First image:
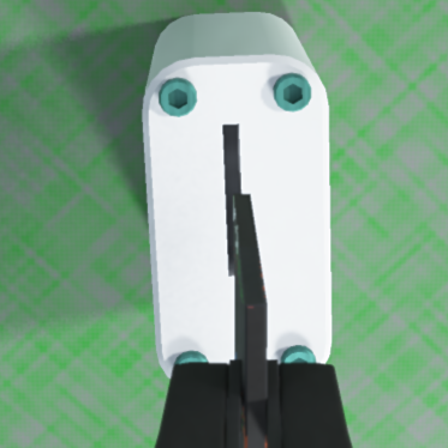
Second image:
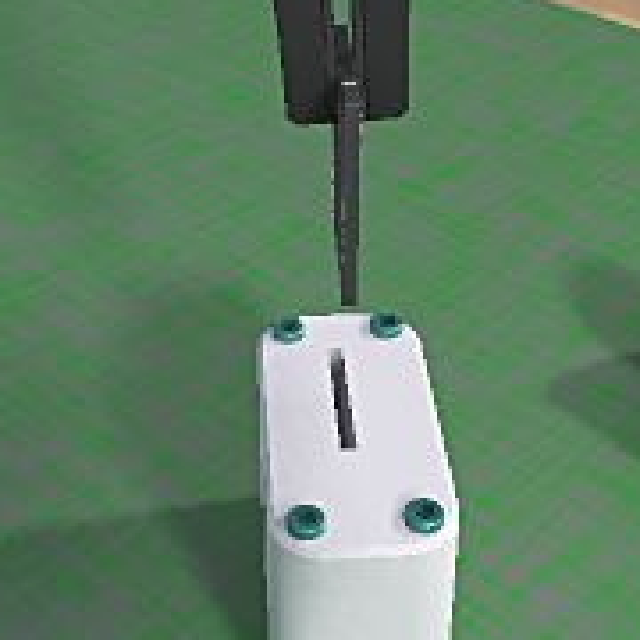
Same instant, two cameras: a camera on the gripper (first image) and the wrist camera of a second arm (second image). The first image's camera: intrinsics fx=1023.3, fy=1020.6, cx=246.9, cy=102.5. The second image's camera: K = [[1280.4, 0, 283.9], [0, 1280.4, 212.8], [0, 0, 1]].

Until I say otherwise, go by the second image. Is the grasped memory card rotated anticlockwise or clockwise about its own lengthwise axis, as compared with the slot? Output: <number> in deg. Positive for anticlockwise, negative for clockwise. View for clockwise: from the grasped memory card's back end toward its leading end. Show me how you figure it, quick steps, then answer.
Across its leading end, its midline runs from (337, 257) to (351, 257)
Matched to the slot, that would run from (337, 258) to (351, 257)
So it's rolled about 2° clockwise
So: -2

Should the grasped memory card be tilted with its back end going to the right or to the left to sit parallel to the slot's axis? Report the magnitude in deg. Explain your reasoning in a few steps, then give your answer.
Leading end at (344, 257)
30 mm back along its center line: (346, 75)
If it were straight, that would be at (346, 75)
The difference has a component of 0.0 px to the left
At about 7.41 px/mm, that's 0.0 / 7.41 = 0.0 mm
Its back end leans asin(0.0 / 30) = 0° that way
So: 0°

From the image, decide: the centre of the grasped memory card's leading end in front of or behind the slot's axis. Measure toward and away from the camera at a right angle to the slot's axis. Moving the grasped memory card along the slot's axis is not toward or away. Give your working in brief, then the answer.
The second image: leading end at (344, 257), slot at (341, 396)
The first image: leading end at (242, 283), slot at (233, 201)
Let g be the gap along the axis, d the offset away from the second image's camera, and s the offset to the right in the second image
s ≈ 0.2 mm
In the second image it looks 20.3 mm out along the axis: 0.76 g + 0.66 d = 20.3
In the first image it looks 10.3 mm out along the axis: 0.33 g - 0.93 d + 0.15 s = 10.3
Solving: g = 27.7 mm, d = -1.2 mm
So: in front

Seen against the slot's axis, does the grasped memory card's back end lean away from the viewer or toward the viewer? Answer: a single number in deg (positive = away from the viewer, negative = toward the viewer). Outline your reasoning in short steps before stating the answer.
Leading end at (344, 257)
30 mm back along its center line: (346, 75)
If it were straight, that would be at (346, 75)
The difference has a component of 0.0 px toward the viewer
At about 3.35 px/mm, that's 0.0 / 3.35 = 0.0 mm
Its back end leans asin(0.0 / 30) = 0° that way
So: 0
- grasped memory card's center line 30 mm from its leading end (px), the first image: (255, 409)
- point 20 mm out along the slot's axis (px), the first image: (238, 251)
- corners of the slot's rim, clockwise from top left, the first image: (222, 124), (239, 123), (244, 275), (228, 276)
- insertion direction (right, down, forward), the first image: [-0.05, -0.24, 0.97]
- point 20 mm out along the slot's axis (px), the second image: (342, 295)
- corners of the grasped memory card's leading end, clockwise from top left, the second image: (332, 213), (346, 213), (357, 306), (342, 306)
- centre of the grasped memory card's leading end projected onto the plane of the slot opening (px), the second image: (342, 401)
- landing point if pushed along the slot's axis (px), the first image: (234, 208)
